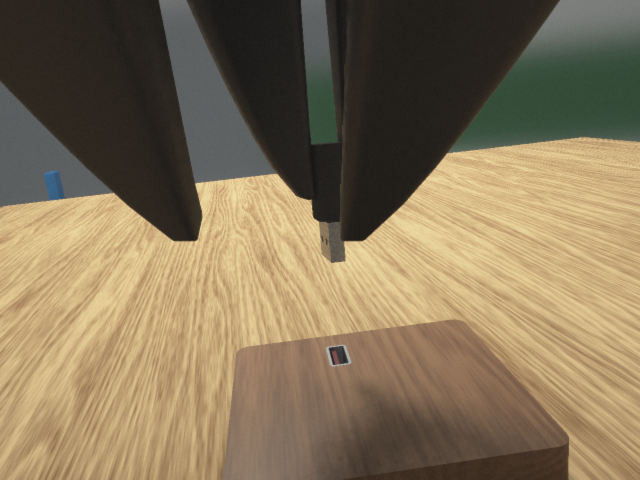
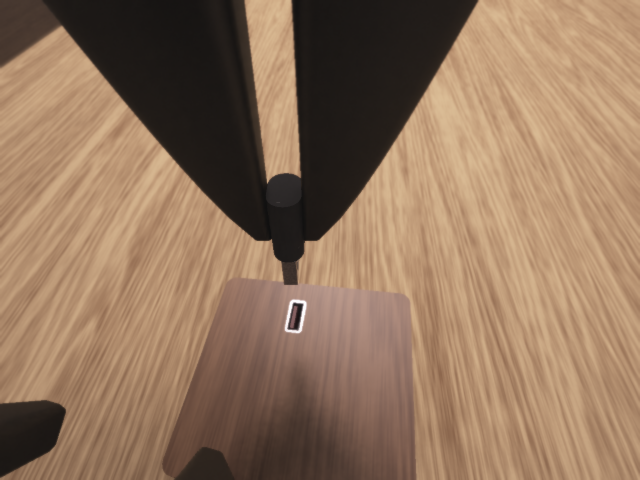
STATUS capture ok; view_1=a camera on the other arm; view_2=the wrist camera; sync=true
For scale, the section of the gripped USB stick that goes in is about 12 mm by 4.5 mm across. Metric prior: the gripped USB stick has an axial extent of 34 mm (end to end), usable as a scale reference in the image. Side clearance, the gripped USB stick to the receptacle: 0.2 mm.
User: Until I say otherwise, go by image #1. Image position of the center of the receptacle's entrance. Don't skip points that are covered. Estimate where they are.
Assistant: [338, 355]

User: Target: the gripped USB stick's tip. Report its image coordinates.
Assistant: [333, 258]

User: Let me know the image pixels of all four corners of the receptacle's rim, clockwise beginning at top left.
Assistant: [328, 347], [343, 345], [348, 363], [333, 365]

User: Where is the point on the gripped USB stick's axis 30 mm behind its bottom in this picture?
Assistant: [325, 156]

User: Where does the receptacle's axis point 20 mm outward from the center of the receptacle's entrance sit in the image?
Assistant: [332, 295]

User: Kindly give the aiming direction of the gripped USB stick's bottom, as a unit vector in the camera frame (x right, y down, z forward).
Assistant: [0.08, 0.98, 0.19]

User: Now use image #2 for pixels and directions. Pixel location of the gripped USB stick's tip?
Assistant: [291, 270]

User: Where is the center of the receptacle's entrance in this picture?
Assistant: [295, 316]

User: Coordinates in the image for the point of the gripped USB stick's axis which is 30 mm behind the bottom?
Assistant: [285, 200]

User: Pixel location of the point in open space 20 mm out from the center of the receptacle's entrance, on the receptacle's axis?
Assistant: [291, 288]

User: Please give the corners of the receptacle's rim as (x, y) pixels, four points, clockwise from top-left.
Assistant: [292, 301], [304, 303], [299, 331], [286, 329]

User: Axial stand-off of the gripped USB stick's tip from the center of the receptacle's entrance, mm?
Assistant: 31.7 mm

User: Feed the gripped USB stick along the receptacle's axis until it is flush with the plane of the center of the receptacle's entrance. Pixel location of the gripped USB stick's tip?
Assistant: [299, 316]

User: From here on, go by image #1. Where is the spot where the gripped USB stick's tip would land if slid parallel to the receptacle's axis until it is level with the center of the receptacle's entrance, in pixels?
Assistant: [342, 354]

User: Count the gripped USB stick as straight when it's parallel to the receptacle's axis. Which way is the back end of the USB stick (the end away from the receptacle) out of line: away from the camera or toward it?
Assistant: Away from the camera

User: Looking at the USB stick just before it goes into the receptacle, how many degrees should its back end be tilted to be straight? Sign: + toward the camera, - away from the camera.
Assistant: +3.4°

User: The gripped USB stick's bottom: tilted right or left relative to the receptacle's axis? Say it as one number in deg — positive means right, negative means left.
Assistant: -0.9

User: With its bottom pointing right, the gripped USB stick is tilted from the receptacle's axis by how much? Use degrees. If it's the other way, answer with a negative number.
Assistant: -0.9

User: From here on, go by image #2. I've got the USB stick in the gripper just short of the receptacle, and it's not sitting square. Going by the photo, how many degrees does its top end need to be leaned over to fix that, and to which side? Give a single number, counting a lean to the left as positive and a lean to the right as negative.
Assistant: 2.1°
